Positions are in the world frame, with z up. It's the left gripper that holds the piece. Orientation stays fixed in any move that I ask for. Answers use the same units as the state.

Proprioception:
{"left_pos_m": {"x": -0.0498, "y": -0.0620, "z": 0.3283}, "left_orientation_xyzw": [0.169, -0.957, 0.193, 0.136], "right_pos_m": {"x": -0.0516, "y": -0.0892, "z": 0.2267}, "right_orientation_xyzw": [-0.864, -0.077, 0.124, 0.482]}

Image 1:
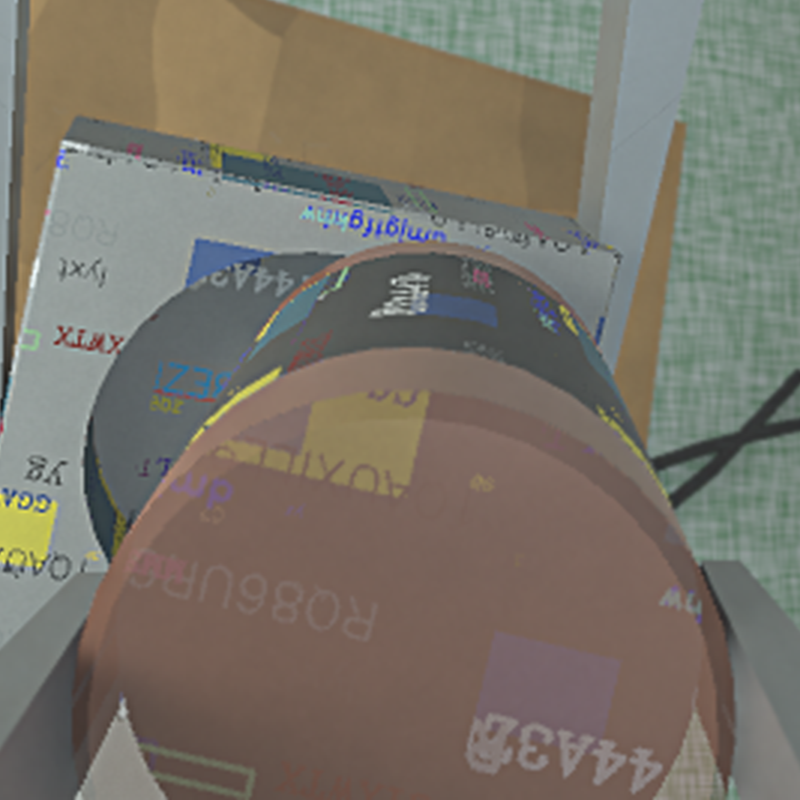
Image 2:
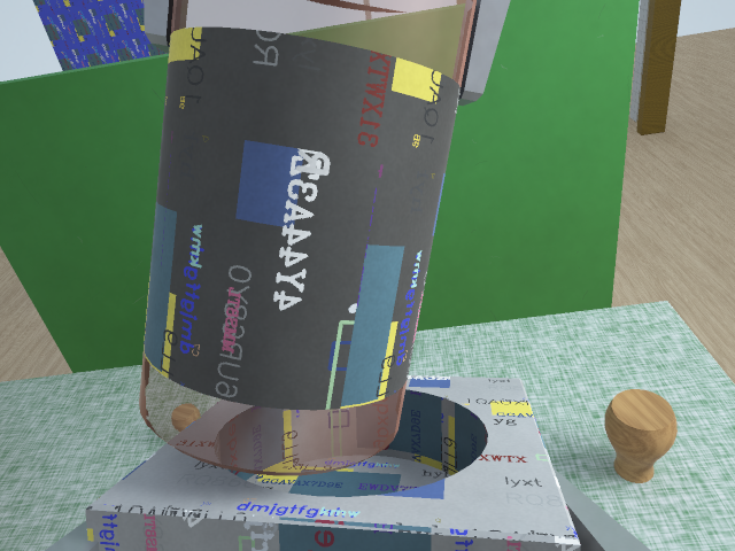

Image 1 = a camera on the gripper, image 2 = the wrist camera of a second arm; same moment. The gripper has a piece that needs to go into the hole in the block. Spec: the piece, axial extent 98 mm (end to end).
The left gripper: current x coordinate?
-0.0498 m
